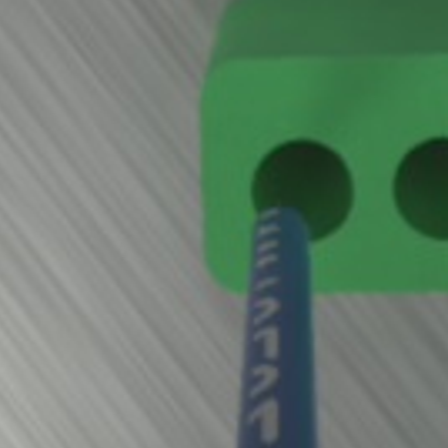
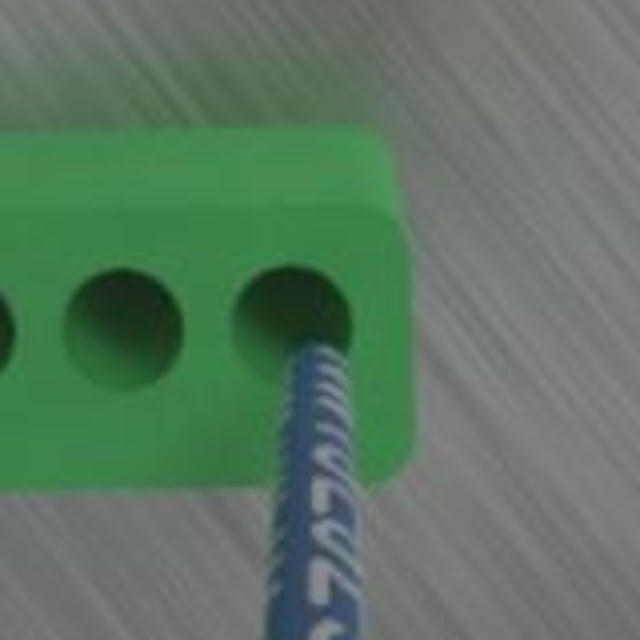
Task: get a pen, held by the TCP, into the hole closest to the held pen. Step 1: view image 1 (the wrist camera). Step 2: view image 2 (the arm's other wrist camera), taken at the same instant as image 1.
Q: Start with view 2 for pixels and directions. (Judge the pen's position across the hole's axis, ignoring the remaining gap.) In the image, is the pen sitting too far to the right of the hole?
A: Yes
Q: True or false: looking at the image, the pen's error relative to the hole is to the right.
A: True
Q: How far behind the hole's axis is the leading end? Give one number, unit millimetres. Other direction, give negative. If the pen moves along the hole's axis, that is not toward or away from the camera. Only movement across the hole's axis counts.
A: 0.0
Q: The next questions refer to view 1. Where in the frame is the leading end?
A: (280, 203)
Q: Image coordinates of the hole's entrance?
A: (302, 191)
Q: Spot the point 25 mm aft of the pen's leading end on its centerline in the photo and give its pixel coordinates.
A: (279, 282)
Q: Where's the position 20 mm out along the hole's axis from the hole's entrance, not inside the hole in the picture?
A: (304, 247)
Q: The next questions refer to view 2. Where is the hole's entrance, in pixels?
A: (291, 326)
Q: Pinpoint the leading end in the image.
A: (317, 343)
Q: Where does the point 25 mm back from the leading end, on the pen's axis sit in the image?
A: (316, 431)
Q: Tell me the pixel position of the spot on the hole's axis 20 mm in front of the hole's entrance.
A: (287, 390)
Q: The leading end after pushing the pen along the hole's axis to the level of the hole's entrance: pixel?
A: (317, 328)
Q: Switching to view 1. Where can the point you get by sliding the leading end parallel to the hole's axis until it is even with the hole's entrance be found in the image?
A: (280, 189)
